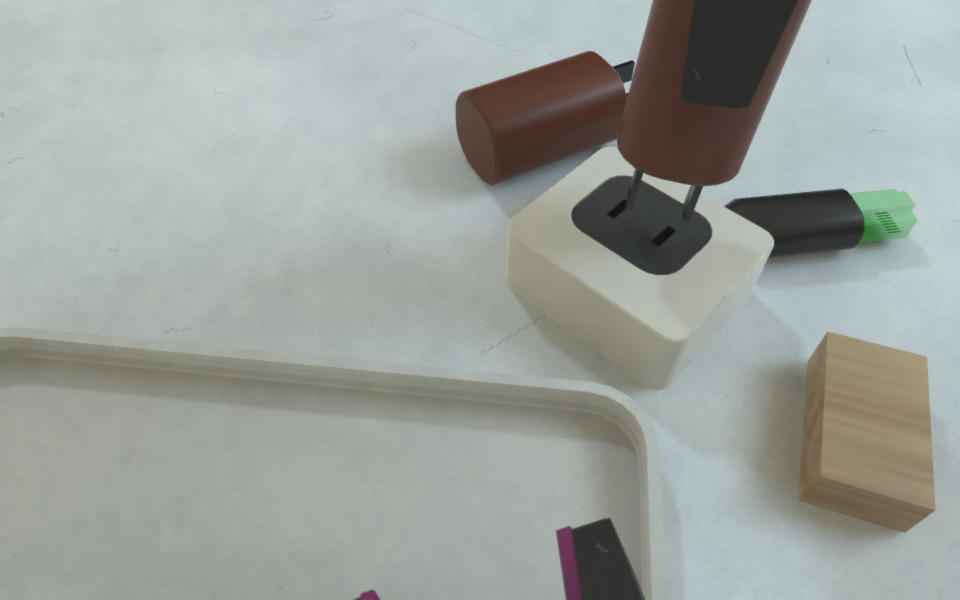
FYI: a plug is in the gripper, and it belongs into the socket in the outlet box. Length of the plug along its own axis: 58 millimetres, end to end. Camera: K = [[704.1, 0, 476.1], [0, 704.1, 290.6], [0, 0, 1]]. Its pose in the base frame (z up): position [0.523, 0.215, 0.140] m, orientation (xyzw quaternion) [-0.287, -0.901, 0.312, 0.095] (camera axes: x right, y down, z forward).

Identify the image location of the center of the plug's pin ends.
[657, 208]
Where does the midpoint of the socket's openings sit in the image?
[641, 222]
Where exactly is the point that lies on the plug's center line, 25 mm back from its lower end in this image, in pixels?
[690, 110]
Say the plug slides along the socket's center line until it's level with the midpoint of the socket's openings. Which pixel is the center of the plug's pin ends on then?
[651, 229]
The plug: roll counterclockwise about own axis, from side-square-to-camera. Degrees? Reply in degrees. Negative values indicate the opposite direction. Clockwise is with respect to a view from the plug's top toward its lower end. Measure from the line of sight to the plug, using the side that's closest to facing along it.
7
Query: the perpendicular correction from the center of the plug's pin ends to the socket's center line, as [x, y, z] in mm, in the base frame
[0.5, -3.1, 0.0]
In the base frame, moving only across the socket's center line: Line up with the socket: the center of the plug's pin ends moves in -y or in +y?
-y
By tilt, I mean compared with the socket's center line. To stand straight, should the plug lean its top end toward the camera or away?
toward
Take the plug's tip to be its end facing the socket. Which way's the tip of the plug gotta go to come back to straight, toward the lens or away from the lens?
Away
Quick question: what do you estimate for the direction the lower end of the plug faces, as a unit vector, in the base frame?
[0.13, 0.04, -0.99]
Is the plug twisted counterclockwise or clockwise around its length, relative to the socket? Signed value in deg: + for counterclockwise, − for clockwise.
30
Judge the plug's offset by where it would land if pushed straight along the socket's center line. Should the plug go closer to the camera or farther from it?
Farther
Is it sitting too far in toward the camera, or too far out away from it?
Too far in toward the camera
